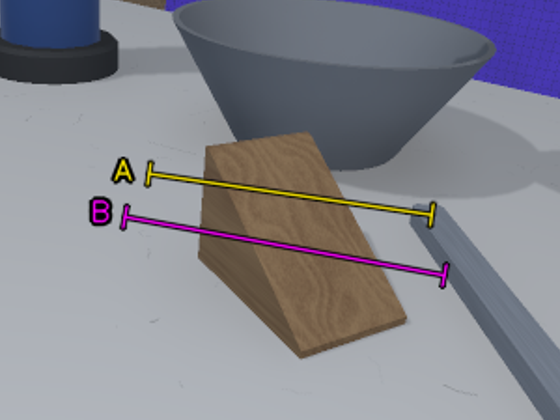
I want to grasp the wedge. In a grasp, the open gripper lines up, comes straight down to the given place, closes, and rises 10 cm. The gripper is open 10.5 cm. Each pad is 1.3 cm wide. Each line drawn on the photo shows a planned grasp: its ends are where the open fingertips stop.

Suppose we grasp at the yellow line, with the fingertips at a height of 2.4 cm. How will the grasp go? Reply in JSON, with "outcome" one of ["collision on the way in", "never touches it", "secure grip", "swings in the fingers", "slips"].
{"outcome": "slips"}
